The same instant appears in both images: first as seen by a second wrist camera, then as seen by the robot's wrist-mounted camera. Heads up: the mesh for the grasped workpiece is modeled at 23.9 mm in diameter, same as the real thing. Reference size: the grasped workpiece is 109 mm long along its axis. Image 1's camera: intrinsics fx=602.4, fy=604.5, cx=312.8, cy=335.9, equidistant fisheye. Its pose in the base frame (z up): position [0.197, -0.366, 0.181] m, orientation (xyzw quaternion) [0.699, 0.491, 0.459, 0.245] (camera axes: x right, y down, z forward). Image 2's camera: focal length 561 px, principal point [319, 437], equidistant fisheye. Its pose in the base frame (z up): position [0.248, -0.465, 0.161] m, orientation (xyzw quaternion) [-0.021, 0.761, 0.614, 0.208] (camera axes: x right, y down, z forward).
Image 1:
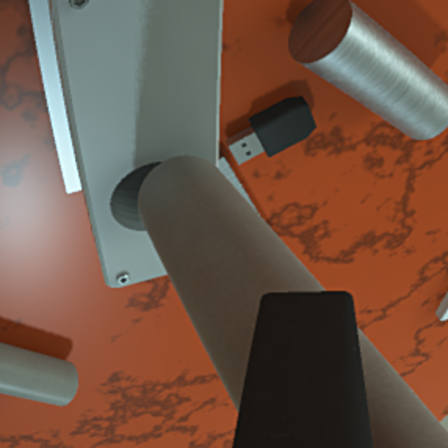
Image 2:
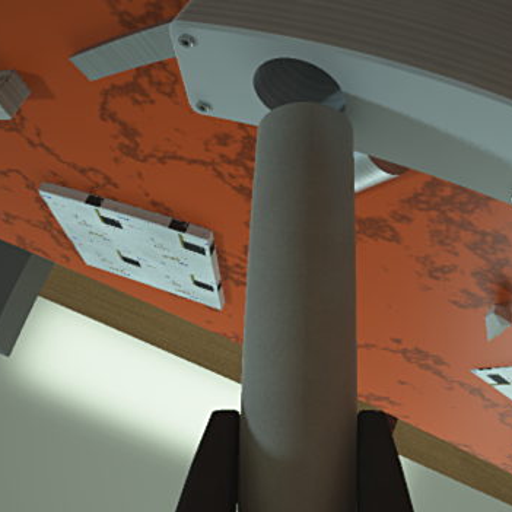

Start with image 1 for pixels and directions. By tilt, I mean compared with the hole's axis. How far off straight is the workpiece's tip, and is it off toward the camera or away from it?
19°, away from the camera

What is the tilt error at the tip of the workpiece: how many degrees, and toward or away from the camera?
19° away from the camera

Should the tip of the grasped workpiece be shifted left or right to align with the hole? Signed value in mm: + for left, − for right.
+6.6

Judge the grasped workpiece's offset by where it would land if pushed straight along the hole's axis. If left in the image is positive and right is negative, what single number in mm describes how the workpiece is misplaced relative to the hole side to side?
-6.6 mm

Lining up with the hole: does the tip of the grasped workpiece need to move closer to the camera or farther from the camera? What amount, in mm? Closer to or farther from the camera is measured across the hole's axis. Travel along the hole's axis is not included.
Farther, 2.6 mm

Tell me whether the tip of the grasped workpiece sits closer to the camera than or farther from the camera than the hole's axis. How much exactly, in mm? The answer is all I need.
Closer, 2.6 mm
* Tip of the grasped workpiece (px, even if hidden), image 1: [181, 196]
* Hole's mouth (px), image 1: [154, 197]
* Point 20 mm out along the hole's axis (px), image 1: [174, 251]
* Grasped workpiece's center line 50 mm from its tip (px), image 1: [247, 295]
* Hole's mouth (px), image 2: [298, 94]
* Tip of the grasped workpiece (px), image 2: [305, 128]
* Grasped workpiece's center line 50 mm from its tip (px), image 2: [300, 307]
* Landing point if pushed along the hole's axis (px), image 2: [313, 112]
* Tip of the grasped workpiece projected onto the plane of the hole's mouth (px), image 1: [175, 182]

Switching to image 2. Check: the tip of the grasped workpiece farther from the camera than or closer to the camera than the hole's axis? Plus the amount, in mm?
Farther, 4.2 mm
